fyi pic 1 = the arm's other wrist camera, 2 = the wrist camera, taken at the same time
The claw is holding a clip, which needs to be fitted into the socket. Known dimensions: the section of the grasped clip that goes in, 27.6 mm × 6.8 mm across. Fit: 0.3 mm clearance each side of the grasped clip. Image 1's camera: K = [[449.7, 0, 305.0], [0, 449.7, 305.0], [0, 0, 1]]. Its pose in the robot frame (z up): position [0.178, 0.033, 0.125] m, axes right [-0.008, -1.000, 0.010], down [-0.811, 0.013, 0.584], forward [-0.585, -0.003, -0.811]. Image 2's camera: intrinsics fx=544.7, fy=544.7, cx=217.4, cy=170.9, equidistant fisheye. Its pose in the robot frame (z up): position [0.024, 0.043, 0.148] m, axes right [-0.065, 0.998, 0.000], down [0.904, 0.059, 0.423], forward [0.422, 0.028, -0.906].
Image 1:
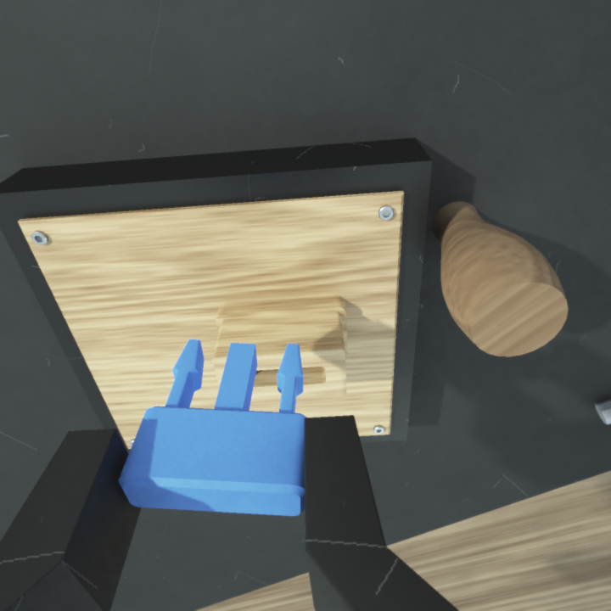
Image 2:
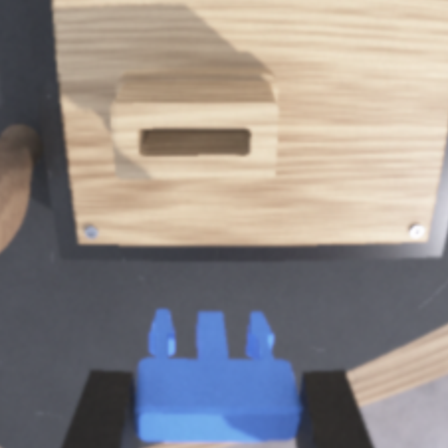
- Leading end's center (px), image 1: (244, 352)
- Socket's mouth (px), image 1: (281, 377)
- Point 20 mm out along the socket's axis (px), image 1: (279, 427)
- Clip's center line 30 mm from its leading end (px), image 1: (217, 476)
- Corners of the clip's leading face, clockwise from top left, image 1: (188, 339), (299, 344), (299, 365), (192, 360)
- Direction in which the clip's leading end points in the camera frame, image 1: [0.05, -0.65, 0.76]
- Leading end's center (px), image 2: (209, 322)
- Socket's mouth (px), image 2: (194, 142)
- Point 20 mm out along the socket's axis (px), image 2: (190, 177)
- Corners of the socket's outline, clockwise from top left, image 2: (137, 128), (251, 128), (250, 156), (138, 156)
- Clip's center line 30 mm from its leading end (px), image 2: (218, 412)
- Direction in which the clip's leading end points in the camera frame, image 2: [-0.07, -0.35, 0.93]
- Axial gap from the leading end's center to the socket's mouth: 26.8 mm
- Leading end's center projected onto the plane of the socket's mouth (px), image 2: (210, 259)
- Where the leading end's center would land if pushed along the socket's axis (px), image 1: (254, 287)
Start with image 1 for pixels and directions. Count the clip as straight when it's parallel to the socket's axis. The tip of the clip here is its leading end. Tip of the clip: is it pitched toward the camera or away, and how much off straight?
Toward, 5°
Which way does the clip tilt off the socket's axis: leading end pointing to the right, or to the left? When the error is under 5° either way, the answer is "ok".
ok
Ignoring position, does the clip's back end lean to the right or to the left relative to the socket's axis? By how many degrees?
Left, 3°
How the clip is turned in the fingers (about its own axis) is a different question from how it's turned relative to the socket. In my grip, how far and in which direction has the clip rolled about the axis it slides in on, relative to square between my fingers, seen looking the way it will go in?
5° clockwise
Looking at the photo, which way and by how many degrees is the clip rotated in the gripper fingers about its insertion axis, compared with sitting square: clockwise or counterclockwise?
clockwise, 5°
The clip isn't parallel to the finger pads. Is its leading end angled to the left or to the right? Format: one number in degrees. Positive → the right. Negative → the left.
4
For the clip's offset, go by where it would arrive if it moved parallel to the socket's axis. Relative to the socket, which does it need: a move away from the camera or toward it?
away
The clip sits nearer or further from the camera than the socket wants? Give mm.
Nearer, 33.7 mm.
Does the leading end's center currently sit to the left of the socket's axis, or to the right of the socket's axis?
Left
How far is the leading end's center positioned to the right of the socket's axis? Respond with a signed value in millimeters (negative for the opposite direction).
-10.3
